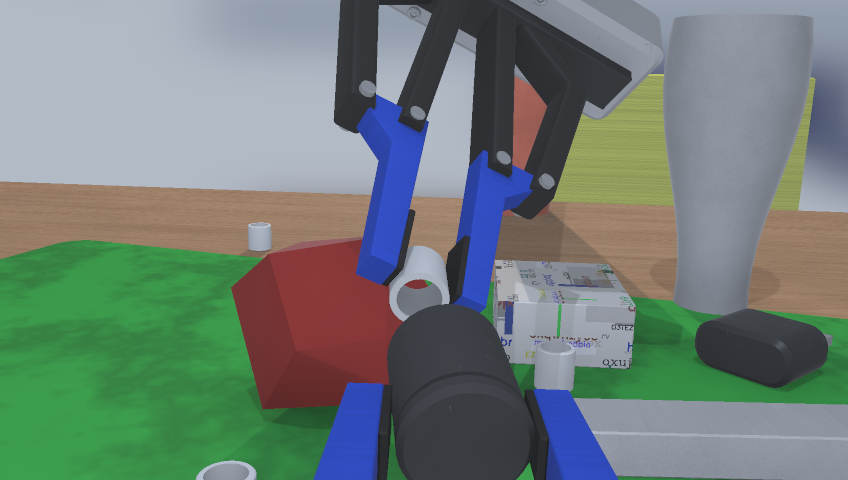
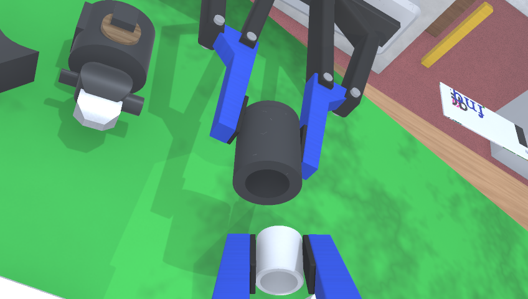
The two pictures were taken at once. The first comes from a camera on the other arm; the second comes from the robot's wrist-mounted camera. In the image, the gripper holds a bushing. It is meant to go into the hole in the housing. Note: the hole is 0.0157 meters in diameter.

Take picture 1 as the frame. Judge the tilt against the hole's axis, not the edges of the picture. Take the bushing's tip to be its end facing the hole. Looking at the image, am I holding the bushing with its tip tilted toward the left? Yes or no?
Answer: Yes

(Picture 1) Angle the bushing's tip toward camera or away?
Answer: toward

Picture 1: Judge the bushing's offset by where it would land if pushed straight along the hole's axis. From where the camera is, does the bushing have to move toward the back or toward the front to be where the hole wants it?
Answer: back

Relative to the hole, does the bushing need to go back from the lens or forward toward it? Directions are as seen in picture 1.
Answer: Back from the lens, 3.2 mm.
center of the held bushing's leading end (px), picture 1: (419, 299)
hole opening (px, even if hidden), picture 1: (444, 356)
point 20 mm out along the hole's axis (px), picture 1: (434, 314)
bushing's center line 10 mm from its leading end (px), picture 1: (418, 279)
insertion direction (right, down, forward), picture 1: [0.09, 0.35, -0.93]
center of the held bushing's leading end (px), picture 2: (279, 240)
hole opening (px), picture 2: (267, 184)
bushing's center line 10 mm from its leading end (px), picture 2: (279, 267)
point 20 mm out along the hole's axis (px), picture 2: (266, 232)
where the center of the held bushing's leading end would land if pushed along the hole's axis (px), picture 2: (279, 183)
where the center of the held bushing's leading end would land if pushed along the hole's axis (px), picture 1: (429, 346)
